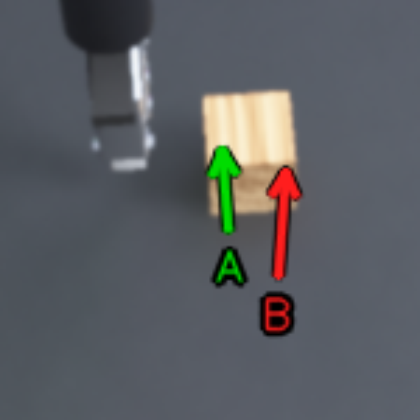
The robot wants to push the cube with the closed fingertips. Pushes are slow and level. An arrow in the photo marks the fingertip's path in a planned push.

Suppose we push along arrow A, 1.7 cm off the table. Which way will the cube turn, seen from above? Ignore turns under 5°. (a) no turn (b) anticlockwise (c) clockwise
c
